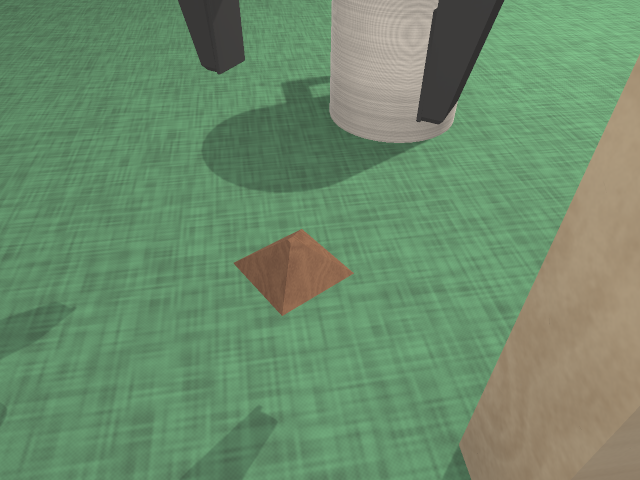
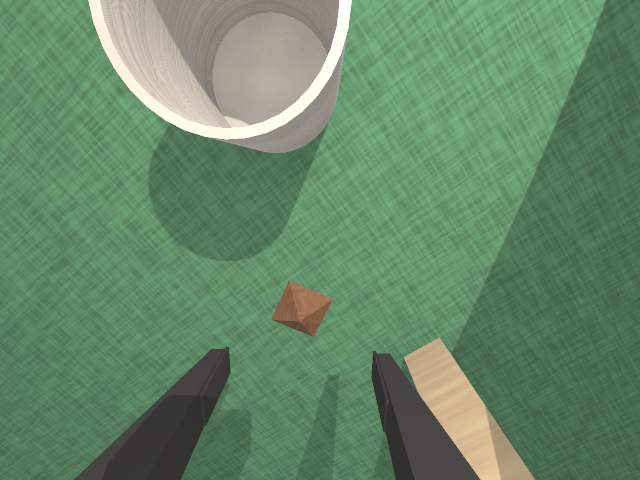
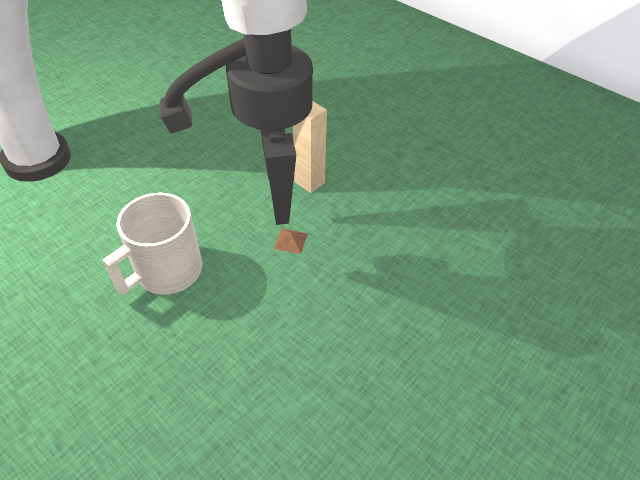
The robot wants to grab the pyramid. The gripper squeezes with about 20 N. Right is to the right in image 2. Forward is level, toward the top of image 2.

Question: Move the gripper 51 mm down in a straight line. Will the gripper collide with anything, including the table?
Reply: No
